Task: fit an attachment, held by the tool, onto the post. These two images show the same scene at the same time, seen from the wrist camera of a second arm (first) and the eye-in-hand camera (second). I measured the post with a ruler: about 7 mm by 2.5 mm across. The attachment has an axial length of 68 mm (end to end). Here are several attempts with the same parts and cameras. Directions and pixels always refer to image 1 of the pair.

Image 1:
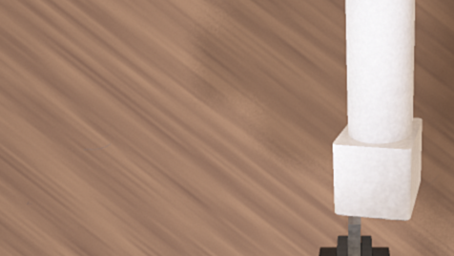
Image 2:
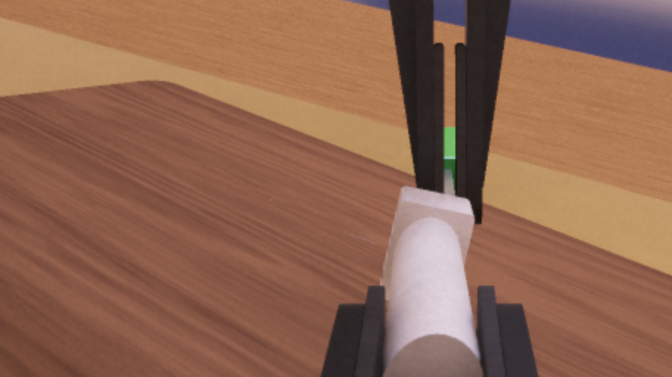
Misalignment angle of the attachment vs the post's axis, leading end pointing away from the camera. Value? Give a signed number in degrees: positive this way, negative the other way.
-2

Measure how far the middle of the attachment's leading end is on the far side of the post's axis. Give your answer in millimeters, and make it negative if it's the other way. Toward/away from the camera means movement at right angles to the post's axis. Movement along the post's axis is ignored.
0.3

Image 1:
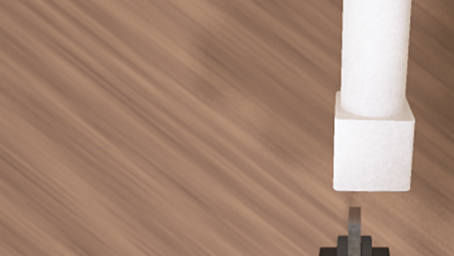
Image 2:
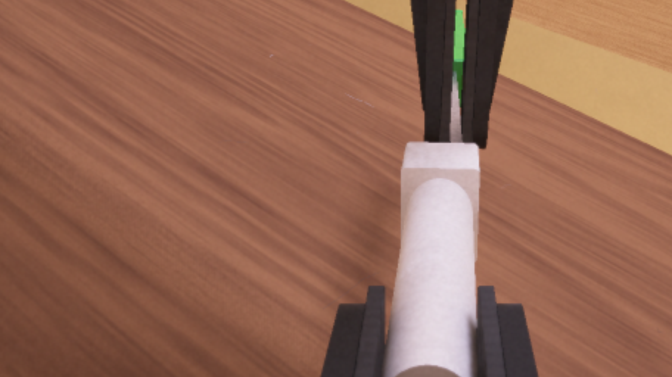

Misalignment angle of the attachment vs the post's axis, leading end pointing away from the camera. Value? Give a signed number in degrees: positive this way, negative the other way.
0

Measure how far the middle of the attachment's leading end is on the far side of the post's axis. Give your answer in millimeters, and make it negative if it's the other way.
2.4
